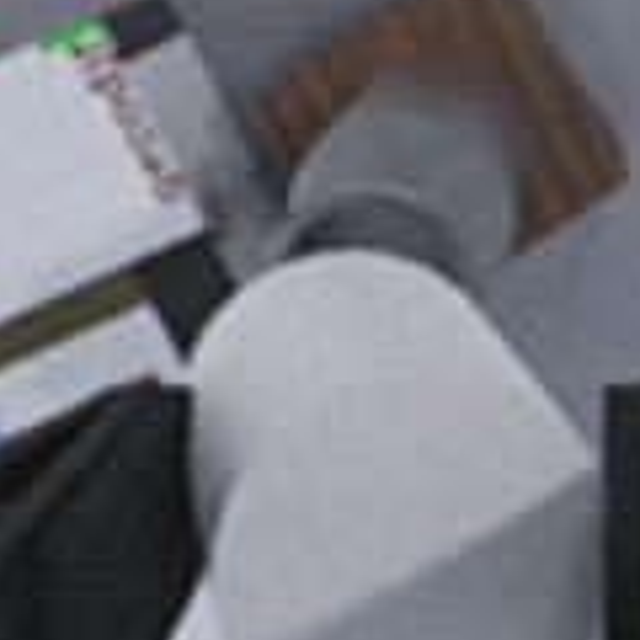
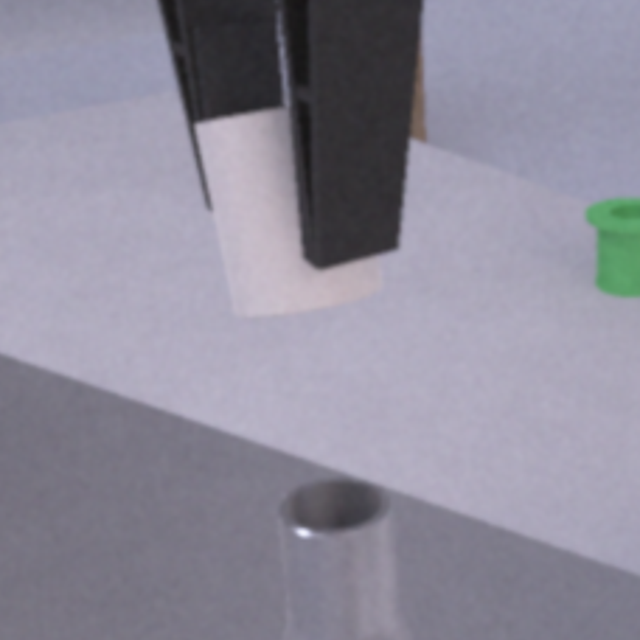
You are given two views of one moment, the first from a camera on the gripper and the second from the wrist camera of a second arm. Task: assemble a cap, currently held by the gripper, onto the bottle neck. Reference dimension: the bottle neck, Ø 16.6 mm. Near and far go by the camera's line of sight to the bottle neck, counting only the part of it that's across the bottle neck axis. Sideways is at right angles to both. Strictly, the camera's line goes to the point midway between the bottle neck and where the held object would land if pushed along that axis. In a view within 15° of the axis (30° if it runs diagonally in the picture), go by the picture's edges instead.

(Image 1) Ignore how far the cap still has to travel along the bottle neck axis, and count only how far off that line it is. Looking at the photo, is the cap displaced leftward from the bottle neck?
No

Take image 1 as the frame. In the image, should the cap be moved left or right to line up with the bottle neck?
Left

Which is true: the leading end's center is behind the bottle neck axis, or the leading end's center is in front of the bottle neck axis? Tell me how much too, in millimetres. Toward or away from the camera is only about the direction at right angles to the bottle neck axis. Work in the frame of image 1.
in front, 1.0 mm
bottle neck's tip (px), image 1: (367, 291)
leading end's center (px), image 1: (347, 410)
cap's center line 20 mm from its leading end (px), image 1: (403, 531)
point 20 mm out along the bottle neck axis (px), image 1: (333, 364)
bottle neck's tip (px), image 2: (335, 504)
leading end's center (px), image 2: (309, 301)
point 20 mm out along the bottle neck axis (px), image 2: (324, 378)
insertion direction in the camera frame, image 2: [0.05, 0.87, 0.49]
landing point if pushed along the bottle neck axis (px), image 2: (326, 498)
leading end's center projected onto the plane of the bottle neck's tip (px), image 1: (396, 290)

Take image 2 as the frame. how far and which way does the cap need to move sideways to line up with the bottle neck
1.1 mm right

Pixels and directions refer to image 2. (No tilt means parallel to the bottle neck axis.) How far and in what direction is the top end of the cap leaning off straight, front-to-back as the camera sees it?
14° away from the camera

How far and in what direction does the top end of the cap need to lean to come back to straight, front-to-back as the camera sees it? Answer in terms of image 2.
14° toward the camera
